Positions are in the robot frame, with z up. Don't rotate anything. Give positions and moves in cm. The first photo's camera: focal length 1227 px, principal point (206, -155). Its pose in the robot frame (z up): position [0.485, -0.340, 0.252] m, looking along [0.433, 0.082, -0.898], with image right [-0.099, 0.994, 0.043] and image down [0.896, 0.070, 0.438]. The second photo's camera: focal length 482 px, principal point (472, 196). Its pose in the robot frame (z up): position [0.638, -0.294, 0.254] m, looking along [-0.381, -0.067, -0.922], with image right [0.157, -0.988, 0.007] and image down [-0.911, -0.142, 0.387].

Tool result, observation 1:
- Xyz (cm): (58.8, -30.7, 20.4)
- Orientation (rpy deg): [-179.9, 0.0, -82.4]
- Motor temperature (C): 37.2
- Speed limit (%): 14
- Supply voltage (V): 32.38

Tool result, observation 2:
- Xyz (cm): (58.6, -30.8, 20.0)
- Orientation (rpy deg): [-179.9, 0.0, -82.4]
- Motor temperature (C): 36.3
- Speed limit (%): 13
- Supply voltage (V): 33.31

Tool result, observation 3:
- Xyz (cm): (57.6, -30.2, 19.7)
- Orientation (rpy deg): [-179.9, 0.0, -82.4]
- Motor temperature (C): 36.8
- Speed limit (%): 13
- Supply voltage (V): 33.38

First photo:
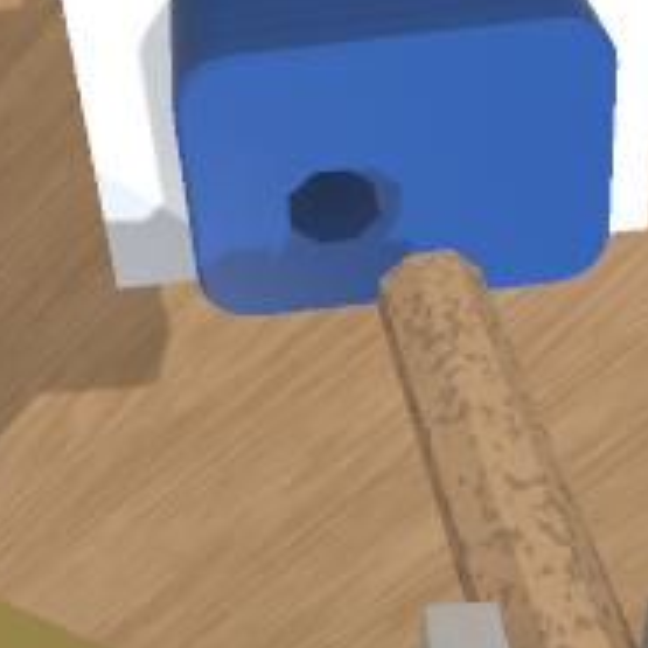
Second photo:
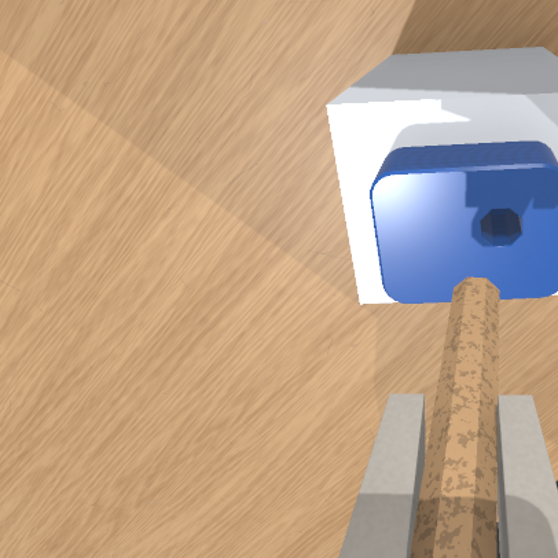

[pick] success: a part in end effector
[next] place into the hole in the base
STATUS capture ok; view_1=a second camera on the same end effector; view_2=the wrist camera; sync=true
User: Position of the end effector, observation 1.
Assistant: (58.8, -30.7, 20.4)
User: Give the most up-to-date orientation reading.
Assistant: [-179.9, 0.0, -82.4]
